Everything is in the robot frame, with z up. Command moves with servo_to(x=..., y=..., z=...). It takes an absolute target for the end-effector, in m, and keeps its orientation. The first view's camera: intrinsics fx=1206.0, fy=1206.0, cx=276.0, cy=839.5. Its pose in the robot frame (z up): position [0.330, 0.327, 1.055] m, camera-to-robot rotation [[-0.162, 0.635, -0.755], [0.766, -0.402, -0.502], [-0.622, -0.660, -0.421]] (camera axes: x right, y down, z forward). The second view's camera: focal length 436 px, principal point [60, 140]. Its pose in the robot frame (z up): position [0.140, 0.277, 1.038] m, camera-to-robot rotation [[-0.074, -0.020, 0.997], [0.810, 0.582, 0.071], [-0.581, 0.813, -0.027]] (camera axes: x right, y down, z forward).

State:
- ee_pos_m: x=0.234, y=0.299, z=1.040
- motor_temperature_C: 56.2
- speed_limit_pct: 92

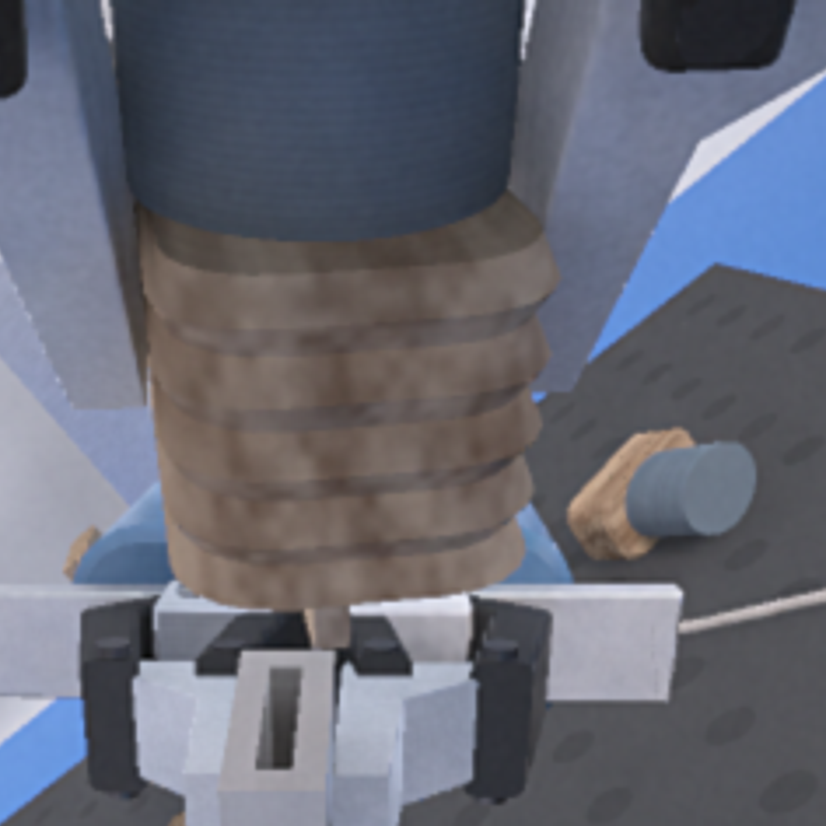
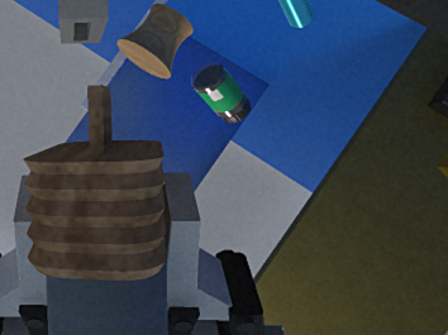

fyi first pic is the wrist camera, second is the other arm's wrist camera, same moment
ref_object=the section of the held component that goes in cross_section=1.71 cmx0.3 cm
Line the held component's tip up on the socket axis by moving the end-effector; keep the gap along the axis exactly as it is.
servo_to(x=0.235, y=0.296, z=1.042)
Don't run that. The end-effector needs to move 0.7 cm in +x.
servo_to(x=0.241, y=0.299, z=1.040)
